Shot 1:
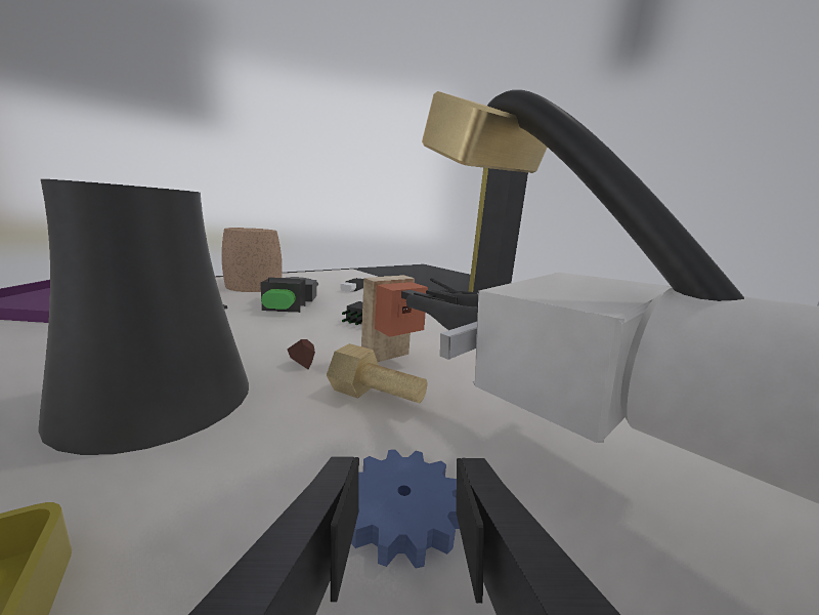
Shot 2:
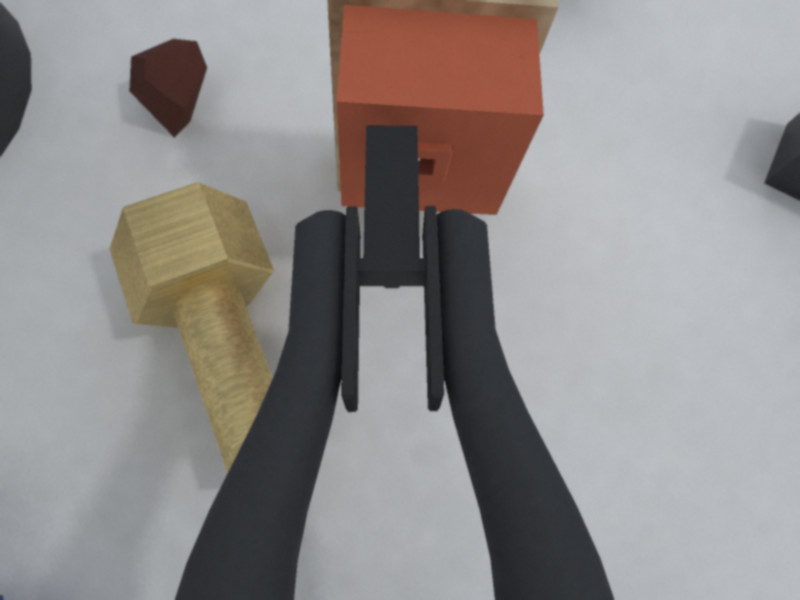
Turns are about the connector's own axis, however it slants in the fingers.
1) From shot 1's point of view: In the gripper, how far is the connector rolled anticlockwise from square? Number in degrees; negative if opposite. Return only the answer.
0
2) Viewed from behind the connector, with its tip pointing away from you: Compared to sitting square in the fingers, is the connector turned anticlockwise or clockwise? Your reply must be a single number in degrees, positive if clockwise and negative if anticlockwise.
0
